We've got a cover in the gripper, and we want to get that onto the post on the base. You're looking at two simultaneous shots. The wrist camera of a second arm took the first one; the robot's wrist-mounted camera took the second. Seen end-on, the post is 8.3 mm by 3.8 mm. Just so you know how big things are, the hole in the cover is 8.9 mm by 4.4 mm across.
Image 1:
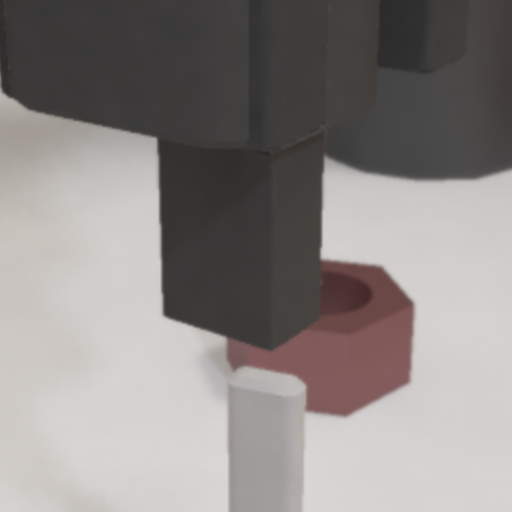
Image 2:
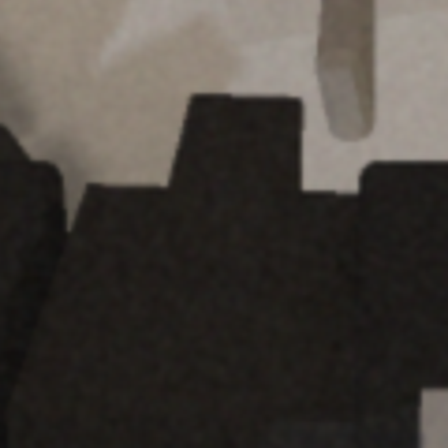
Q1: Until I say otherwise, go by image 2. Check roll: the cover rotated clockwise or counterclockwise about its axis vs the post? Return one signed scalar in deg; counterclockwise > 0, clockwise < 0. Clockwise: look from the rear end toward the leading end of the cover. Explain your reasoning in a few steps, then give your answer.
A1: Across its leading end, its midline runs from (190, 170) to (302, 174)
Matched to the post, that would run from (191, 181) to (301, 162)
So it's rolled about 13° clockwise
=> -13
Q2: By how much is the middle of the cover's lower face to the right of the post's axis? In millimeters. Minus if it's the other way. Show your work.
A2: Leading end at (246, 172), post at (345, 100)
Gap along the axis ≈ 9.8 mm
Pushed straight on, it lands at (255, 118)
Its miss has a component of 87.4 px left
Scale that way ≈ 12.47 px/mm
Offset = 87.4 / 12.47 = 7.0 mm
=> -7.0
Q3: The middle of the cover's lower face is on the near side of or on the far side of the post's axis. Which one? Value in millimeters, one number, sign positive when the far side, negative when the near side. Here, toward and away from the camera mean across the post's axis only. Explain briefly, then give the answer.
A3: Image 2: leading end at (246, 172), post at (345, 100)
Image 1: leading end at (240, 319), post at (266, 375)
Let g be the gap along the axis, d the offset away from image 2's camera, and s the offset to the right in image 2
s ≈ -7.0 mm
In image 2 it looks 5.8 mm out along the axis: 0.4 g + 0.91 d + 0.06 s = 5.8
In image 1 it looks 5.3 mm out along the axis: 0.88 g - 0.3 d + 0.37 s = 5.3
Solving: g = 9.8 mm, d = 2.5 mm
=> 2.5
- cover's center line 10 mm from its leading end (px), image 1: (240, 220)
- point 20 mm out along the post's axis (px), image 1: (268, 192)
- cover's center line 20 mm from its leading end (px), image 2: (224, 308)
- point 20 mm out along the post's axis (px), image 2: (339, 215)
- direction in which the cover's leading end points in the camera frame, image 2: [0.00, -0.42, 0.91]
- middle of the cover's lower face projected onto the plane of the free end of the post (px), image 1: (241, 409)
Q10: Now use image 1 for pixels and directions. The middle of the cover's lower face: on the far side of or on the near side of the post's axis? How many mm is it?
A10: 7.0 mm to the near side
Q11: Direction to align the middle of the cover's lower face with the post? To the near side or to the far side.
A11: far side
